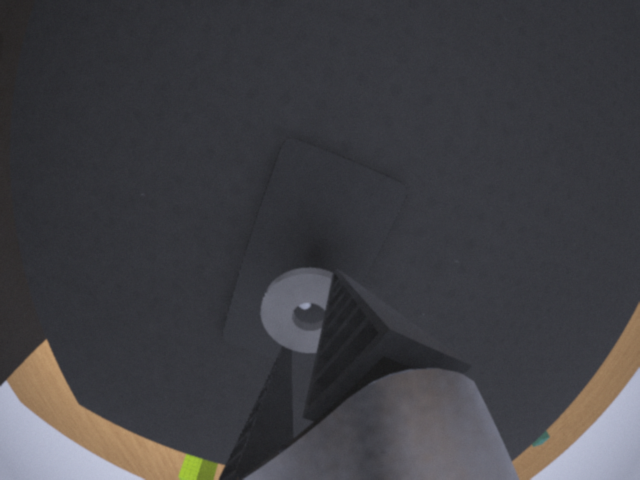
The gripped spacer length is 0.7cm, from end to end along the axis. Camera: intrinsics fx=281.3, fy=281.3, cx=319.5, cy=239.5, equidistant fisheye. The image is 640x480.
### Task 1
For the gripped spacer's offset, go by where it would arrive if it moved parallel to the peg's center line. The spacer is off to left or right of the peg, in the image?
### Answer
Right

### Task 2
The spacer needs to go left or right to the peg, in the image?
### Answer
Left

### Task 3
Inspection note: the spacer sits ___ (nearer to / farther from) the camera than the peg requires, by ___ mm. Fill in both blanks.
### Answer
Farther from, 1 mm

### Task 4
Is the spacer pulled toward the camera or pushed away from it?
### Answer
pushed
